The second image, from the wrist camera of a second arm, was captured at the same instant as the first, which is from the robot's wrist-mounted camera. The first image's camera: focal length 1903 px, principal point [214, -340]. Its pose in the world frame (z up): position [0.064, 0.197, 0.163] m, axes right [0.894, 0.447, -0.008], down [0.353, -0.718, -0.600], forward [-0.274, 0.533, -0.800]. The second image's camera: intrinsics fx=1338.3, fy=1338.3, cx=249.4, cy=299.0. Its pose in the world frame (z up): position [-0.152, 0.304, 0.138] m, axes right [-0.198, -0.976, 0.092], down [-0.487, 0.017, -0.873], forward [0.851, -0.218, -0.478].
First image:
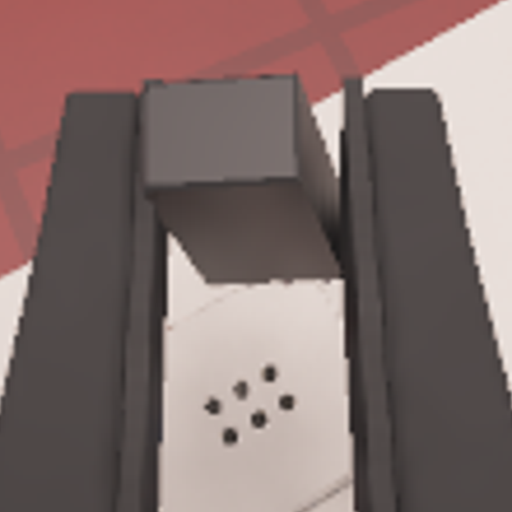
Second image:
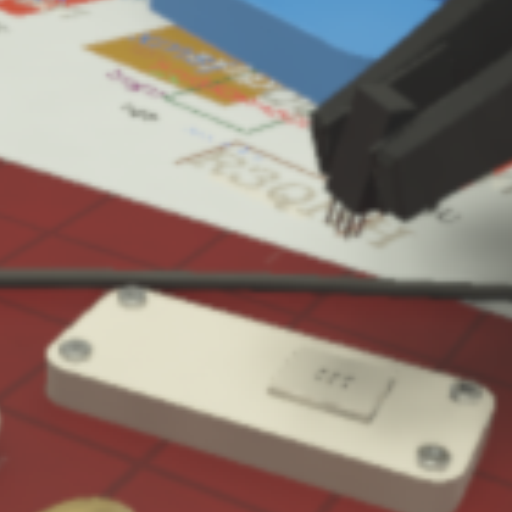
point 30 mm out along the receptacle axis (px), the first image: [253, 271]
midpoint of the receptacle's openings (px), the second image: [333, 377]

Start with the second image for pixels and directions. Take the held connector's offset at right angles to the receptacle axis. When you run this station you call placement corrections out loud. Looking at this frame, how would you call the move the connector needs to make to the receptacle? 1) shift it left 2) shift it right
2

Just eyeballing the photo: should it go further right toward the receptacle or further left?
It should go further right.
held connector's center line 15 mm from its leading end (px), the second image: [367, 154]
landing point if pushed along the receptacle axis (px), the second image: [321, 373]
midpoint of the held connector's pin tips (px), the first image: [287, 258]
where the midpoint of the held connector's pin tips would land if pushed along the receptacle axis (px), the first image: [279, 390]
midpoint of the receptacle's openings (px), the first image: [250, 404]
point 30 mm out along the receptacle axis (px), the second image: [355, 230]

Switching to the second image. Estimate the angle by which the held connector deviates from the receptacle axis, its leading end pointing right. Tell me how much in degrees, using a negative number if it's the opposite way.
-10

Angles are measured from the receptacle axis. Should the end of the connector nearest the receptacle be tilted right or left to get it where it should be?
right

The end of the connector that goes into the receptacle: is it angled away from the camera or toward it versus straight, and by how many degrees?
Away from the camera, 4°
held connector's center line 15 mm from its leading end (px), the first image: [251, 190]

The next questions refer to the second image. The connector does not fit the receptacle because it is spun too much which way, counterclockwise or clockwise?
clockwise

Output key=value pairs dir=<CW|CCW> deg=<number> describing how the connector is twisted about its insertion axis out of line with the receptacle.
dir=CW deg=30
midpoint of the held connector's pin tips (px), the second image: [341, 229]

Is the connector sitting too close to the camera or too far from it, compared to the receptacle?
Too far

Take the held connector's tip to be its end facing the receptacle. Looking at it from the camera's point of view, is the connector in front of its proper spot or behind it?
behind
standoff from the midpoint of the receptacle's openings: 29.4 mm

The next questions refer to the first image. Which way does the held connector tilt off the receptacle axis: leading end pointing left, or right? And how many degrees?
9 deg right

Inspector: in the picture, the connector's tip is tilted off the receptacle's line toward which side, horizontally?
Right
